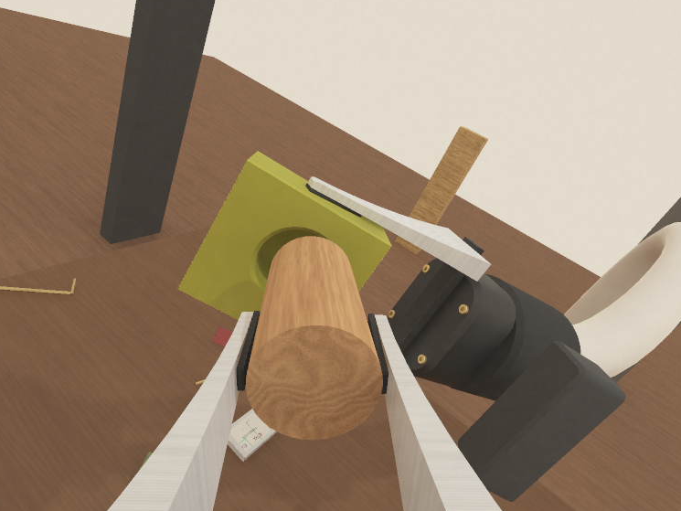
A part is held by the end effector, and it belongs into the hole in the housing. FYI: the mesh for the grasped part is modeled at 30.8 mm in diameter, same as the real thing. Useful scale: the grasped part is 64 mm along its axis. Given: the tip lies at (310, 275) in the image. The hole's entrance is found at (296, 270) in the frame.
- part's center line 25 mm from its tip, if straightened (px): (309, 308)
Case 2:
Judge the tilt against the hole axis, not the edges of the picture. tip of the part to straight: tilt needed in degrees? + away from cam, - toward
-2°
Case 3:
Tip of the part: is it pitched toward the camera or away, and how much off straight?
Away, 2°
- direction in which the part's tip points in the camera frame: [-0.04, -0.32, 0.94]
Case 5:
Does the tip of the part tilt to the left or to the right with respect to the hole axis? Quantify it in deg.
left, 2°
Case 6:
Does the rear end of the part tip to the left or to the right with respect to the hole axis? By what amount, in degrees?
right, 2°
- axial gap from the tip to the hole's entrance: 11.2 mm
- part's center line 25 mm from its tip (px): (311, 306)
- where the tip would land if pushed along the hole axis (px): (311, 263)
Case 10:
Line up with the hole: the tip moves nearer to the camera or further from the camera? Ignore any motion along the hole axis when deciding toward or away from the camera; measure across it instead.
further
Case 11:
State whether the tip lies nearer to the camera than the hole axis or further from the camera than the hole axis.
nearer
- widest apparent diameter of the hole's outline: 84 px
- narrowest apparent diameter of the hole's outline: 76 px
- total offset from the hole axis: 6.9 mm
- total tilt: 3°
